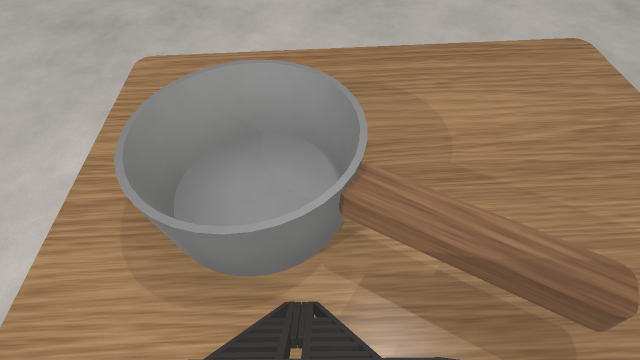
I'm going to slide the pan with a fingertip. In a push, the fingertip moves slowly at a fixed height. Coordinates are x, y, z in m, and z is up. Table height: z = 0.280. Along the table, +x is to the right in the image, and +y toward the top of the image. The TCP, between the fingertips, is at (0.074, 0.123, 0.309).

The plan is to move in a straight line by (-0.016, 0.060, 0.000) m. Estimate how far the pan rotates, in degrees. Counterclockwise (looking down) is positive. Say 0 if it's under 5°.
0

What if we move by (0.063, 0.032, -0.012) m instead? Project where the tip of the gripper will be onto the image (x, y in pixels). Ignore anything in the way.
(440, 247)

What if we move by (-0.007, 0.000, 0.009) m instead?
(280, 297)
